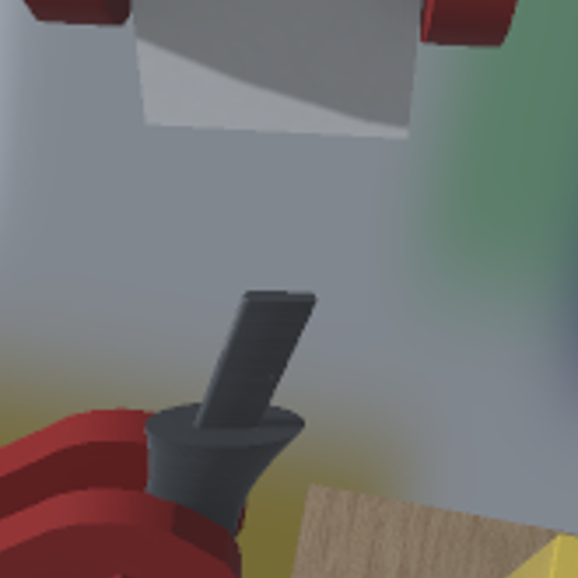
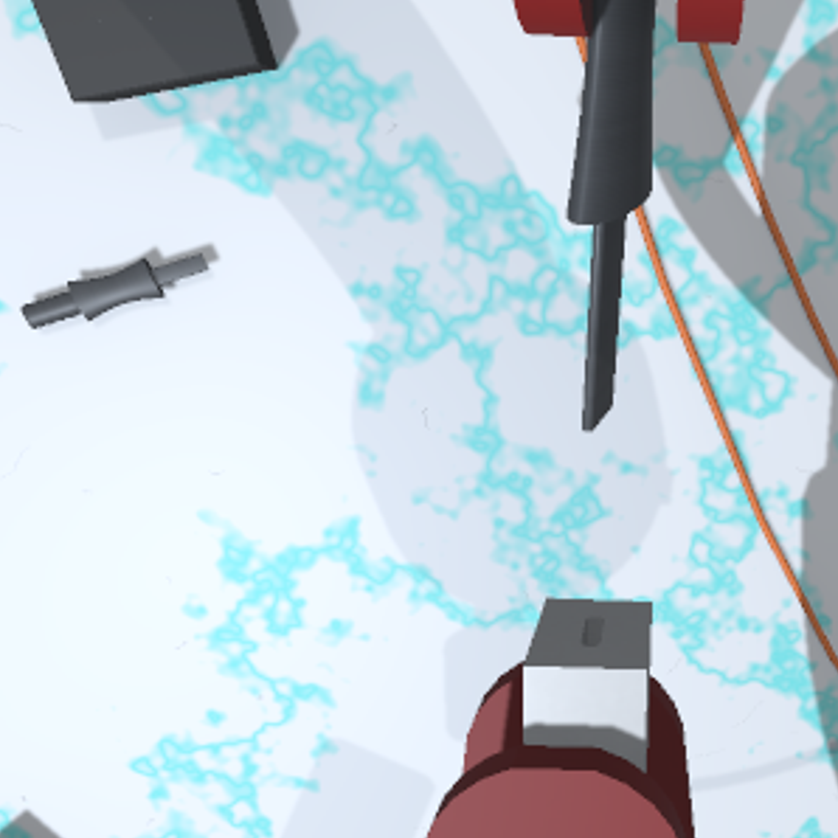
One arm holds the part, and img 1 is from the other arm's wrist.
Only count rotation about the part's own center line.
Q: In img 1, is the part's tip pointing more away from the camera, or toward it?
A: toward
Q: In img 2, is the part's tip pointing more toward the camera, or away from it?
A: away
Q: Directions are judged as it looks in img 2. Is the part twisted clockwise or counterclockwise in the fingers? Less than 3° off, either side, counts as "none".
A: clockwise
